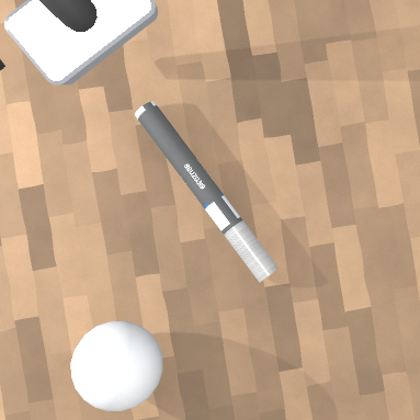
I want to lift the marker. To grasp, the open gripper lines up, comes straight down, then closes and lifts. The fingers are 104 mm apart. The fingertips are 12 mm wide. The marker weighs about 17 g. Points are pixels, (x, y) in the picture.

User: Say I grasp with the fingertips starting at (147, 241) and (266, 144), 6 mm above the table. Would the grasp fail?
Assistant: No.
